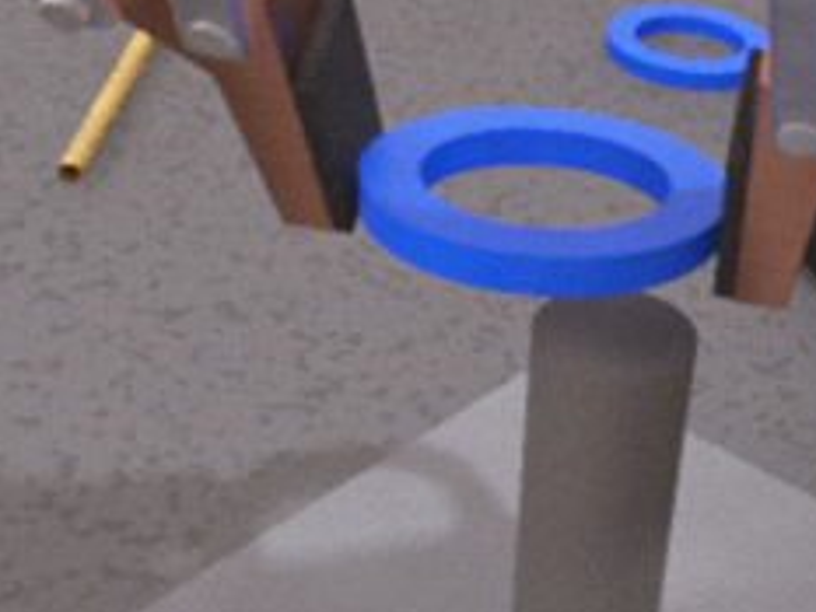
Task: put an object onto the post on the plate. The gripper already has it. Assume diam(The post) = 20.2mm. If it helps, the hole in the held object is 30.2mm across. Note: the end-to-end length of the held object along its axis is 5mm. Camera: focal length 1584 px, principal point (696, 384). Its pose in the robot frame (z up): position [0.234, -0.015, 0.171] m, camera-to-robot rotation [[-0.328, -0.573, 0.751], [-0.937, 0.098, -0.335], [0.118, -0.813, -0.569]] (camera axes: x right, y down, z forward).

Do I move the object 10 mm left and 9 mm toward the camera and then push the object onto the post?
Not yet. That move goes the wrong way. Tilt the object's top 4.7 degrees toward the camera, pivoting on its lower end. Move the object 10 mm right and 9 mm toward the camera. Then push it straight on.

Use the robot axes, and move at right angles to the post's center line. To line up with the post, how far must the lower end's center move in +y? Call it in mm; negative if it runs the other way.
-6

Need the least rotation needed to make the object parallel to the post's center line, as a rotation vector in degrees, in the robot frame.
[-1, -5, 0]

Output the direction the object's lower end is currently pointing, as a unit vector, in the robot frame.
[-0.08, 0.02, -1.00]

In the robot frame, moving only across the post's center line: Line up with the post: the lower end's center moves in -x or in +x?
-x

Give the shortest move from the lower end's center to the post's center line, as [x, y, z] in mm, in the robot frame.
[-12.1, -6.3, 0.0]
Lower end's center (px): (543, 214)
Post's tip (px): (615, 331)
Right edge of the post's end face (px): (698, 339)
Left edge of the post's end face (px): (531, 323)
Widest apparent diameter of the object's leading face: 365 px
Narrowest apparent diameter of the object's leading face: 152 px
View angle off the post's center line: 56.8 degrees
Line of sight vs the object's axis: 65.5 degrees
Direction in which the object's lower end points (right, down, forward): [-0.11, 0.86, 0.50]
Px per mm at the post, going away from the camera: 4.5
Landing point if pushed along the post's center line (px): (539, 282)
